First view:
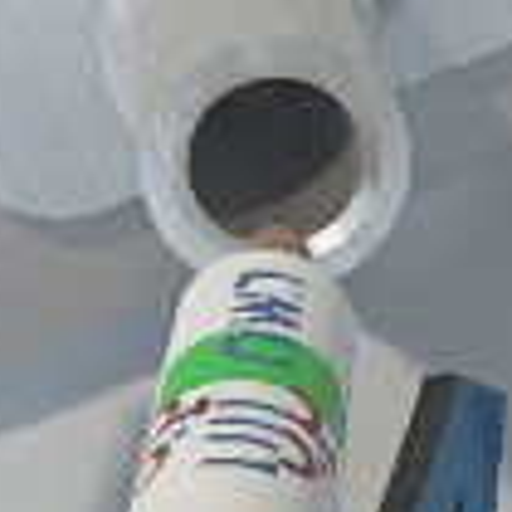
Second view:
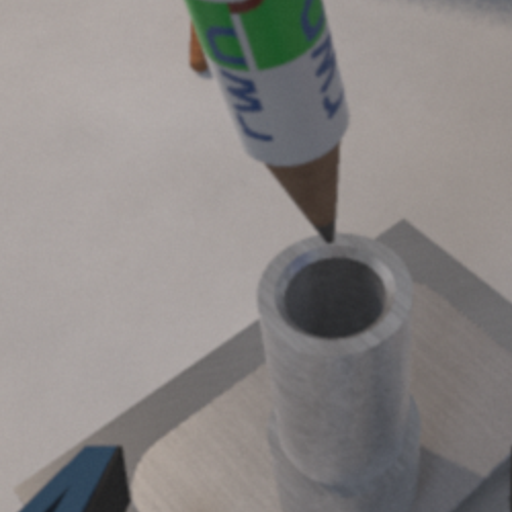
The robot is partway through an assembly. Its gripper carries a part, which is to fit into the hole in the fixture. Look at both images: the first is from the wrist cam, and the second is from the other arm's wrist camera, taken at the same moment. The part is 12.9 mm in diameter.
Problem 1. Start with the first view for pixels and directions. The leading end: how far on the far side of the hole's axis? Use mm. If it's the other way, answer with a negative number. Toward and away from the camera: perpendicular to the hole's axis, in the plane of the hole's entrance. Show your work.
The first view: leading end at [285, 220], hole at [276, 166]
The second view: leading end at [329, 240], hole at [335, 290]
Let g be the gap along the axis, d the offset away from the first view's camera, and s the offset to the right in the first view
s ≈ -0.5 mm
In the first view it looks 4.2 mm out along the axis: 0.33 g + 0.94 d = 4.2
In the second view it looks 6.7 mm out along the axis: 0.62 g - 0.67 d + 0.41 s = 6.7
Solving: g = 11.6 mm, d = 0.4 mm
=> 0.4
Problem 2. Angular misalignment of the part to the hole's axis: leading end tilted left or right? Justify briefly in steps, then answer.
Leading end at [285, 220]
50 mm back along its center line: [236, 505]
If it were straight, that would be at [360, 484]
The difference has a component of 125.3 px left
At about 15.97 px/mm, that's 125.3 / 15.97 = 7.8 mm
Its tail end leans asin(7.8 / 50) = 9° that way, so its leading end points right
=> right
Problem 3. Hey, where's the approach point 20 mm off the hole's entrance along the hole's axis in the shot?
[301, 250]
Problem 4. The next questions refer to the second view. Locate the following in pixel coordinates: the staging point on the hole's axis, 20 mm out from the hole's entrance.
[328, 191]
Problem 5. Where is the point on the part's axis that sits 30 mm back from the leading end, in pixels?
[278, 73]
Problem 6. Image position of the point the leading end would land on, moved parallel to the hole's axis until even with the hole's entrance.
[333, 294]
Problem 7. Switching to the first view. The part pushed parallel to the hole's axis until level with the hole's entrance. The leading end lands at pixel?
[271, 173]
